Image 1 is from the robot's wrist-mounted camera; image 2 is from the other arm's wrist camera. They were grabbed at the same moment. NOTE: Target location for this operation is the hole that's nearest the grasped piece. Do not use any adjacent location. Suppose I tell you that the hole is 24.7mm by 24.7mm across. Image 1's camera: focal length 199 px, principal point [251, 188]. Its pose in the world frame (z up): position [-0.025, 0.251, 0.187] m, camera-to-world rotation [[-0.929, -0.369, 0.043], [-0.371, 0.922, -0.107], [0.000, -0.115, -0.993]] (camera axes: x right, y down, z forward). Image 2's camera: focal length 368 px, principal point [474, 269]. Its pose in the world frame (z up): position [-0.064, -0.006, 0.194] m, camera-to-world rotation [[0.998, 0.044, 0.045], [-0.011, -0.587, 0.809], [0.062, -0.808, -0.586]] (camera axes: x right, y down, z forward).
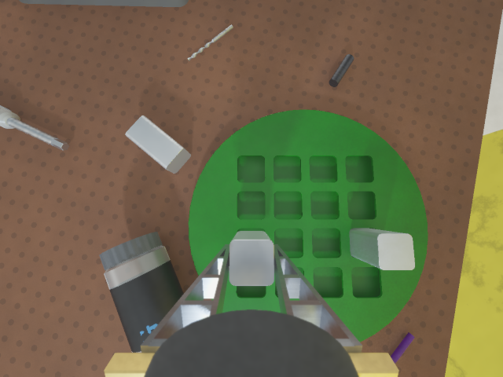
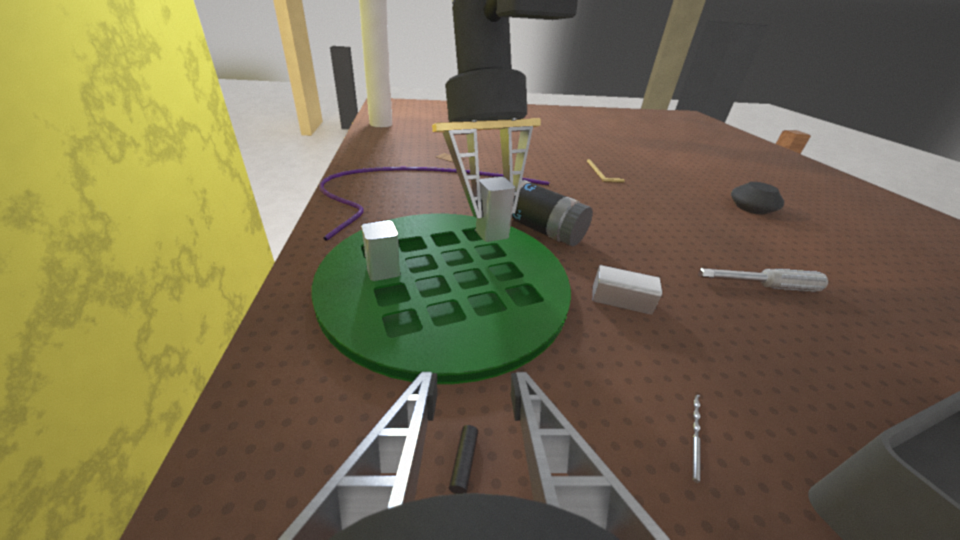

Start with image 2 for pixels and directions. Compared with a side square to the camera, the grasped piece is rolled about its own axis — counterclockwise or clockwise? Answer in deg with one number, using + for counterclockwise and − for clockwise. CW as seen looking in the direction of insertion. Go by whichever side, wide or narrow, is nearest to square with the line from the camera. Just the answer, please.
27.5
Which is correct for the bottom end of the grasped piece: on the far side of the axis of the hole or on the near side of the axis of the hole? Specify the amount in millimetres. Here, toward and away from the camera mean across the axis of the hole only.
0.0 mm
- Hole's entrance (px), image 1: [251, 242]
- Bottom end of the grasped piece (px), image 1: [251, 246]
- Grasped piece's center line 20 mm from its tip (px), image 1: [251, 252]
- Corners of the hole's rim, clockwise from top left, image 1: [236, 228], [265, 228], [265, 257], [236, 257]
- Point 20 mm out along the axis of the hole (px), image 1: [251, 247]
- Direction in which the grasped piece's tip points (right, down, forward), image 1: [-0.01, 0.12, 0.99]
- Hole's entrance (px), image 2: [490, 251]
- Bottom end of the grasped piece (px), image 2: [492, 233]
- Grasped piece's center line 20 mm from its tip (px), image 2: [494, 213]
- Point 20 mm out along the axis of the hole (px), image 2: [492, 232]
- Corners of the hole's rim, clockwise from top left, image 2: [472, 246], [496, 242], [508, 256], [483, 260]
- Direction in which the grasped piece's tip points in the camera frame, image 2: [-0.06, 0.81, 0.59]
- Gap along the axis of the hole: 18.5 mm
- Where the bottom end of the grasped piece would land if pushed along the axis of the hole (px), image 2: [490, 251]
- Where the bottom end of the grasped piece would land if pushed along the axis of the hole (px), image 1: [251, 243]
